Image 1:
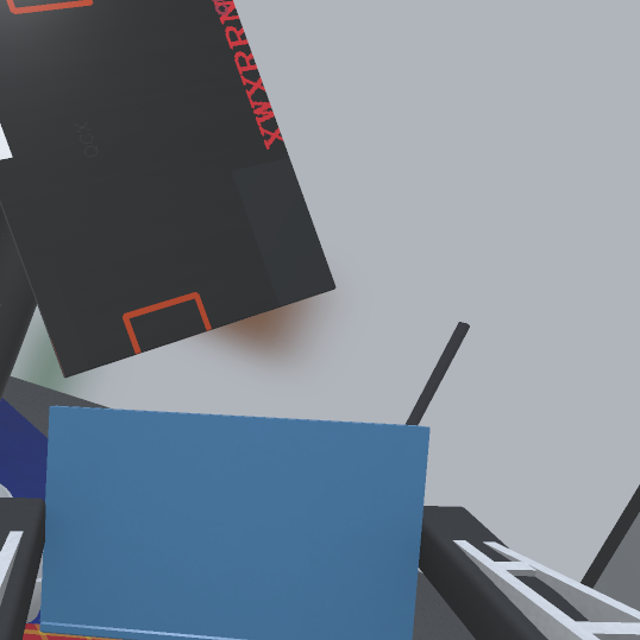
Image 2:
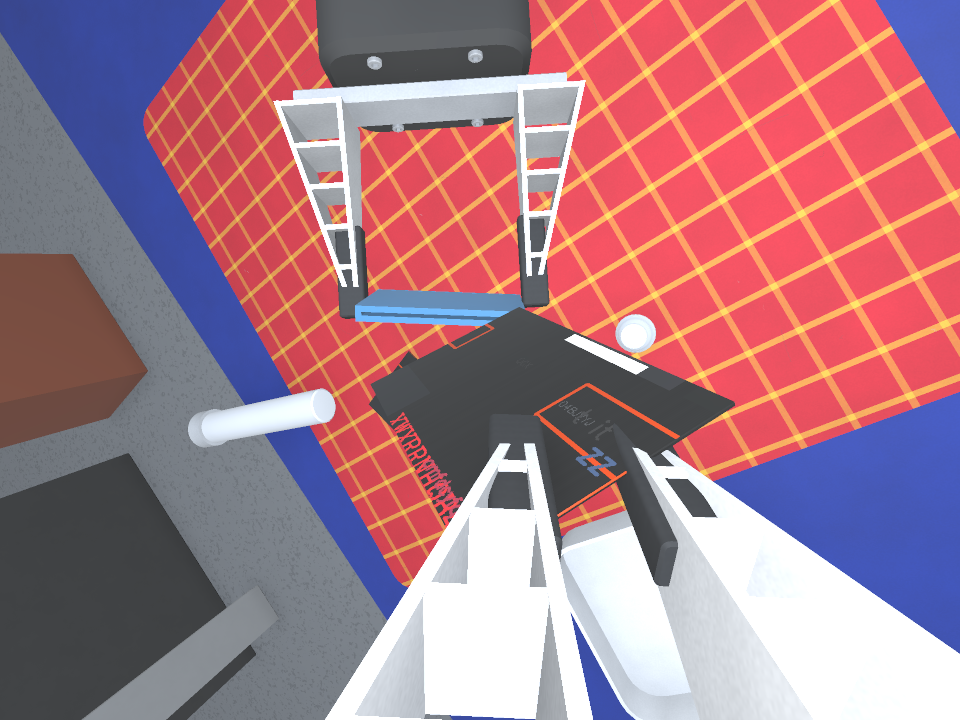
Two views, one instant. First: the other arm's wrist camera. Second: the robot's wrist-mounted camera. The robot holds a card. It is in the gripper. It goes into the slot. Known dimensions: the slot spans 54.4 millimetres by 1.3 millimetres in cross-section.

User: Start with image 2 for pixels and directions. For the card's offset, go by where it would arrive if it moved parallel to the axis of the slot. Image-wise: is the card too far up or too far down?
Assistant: Too far down
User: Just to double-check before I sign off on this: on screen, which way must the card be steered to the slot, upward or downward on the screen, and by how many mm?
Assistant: Upward, 6 mm
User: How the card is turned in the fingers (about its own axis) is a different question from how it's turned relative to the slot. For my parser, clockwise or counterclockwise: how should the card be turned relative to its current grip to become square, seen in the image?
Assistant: clockwise
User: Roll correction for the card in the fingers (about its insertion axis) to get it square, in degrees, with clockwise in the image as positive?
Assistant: 24°
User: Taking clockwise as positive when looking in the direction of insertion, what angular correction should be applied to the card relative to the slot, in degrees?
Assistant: 24°
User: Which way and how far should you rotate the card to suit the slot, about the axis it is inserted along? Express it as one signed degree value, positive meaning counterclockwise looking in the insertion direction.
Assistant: -24°
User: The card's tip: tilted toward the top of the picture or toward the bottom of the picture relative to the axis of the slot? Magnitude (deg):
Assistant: 1° up
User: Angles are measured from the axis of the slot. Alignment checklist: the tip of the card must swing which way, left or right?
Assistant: right
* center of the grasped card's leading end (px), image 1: (211, 330)
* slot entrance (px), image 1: (232, 415)
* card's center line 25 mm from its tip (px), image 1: (161, 191)
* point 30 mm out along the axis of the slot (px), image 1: (244, 225)
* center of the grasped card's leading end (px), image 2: (447, 345)
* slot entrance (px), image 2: (440, 316)
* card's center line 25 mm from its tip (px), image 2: (476, 369)
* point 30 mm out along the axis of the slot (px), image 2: (429, 338)
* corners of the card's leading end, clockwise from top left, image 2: (374, 381), (515, 308), (516, 311), (375, 384)
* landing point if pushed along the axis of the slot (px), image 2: (451, 334)
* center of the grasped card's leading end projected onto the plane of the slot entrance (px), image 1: (206, 413)
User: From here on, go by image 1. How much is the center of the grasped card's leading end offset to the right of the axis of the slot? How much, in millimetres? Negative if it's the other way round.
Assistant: -4
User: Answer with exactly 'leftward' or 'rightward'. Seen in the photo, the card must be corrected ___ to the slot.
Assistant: rightward
